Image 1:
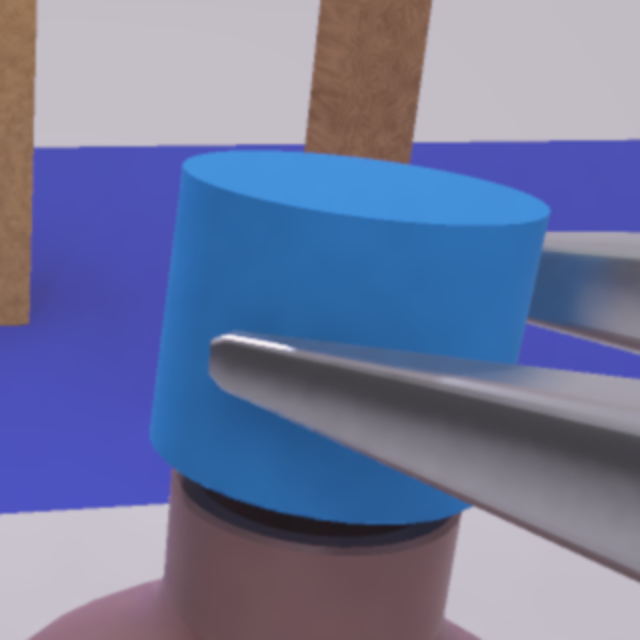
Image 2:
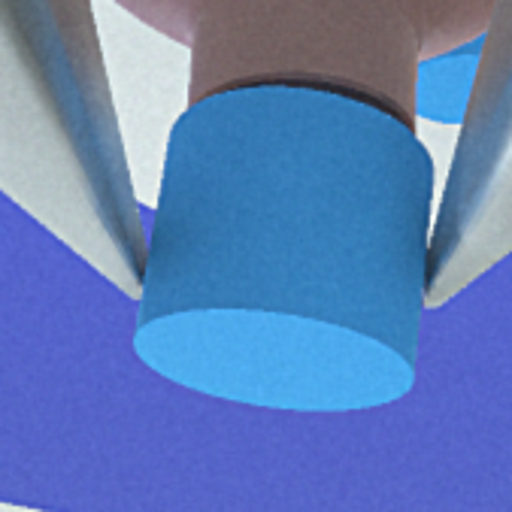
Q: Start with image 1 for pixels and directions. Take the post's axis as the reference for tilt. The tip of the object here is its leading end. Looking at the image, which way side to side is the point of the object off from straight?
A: Left

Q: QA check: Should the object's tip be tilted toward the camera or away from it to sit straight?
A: The tip should be tilted 4° away from the camera.

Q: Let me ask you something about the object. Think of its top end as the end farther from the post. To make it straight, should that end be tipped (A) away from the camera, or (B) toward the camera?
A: B

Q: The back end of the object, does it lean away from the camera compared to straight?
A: Yes
